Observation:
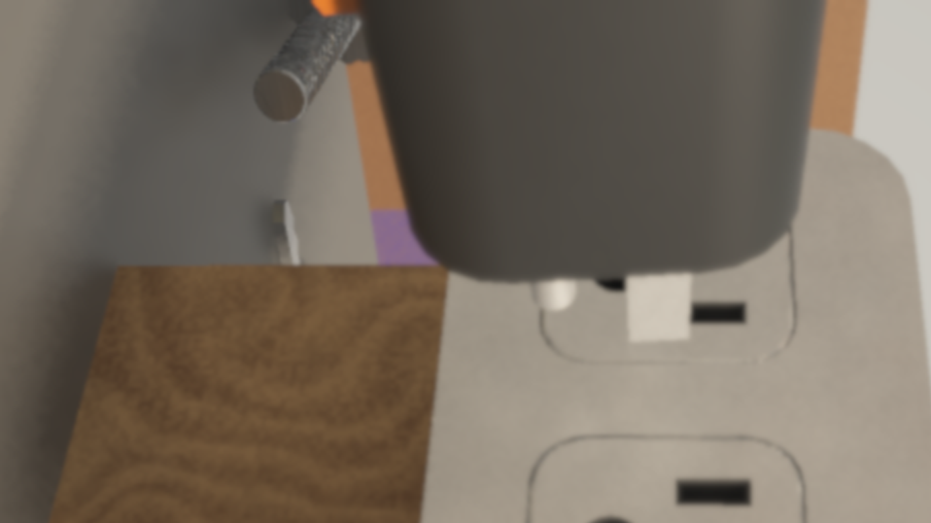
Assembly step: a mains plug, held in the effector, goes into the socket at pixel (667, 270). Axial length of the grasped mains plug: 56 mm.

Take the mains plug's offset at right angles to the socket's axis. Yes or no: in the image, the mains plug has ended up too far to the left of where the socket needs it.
Yes

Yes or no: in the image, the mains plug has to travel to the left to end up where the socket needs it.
No

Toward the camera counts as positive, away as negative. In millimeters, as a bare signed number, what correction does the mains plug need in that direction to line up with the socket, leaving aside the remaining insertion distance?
-11

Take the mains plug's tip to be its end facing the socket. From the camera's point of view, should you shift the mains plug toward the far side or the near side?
The far side

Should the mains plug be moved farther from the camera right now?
Yes

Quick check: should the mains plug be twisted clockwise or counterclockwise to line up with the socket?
clockwise

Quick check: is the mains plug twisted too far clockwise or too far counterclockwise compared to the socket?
counterclockwise
